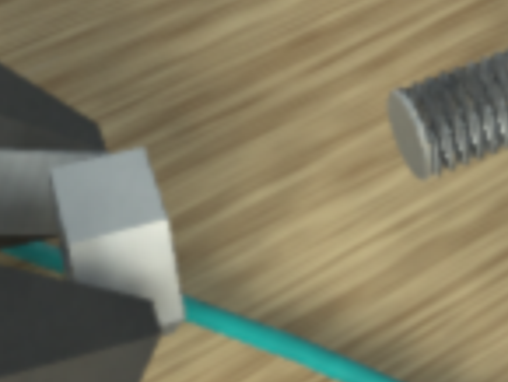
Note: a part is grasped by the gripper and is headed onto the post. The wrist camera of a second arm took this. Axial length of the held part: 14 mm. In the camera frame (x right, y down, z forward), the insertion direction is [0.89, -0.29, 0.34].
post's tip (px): [406, 136]
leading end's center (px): [160, 241]
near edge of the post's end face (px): [417, 131]
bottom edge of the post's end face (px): [421, 179]
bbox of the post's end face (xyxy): [387, 93, 425, 178]
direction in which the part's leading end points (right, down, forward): [0.91, -0.18, 0.38]
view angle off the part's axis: 83°
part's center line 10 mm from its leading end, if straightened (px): [94, 266]

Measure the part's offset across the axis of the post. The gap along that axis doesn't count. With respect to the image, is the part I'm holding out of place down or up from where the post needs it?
down

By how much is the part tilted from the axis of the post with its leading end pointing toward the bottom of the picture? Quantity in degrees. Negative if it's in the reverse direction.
+6

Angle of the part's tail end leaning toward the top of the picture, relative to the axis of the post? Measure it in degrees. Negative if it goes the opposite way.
+6

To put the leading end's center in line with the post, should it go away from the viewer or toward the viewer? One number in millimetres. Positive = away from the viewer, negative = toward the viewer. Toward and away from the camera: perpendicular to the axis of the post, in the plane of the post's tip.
-2

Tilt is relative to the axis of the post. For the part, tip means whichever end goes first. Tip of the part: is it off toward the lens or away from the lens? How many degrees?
Away from the lens, 3°

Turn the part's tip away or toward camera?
toward
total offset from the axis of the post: 3 mm
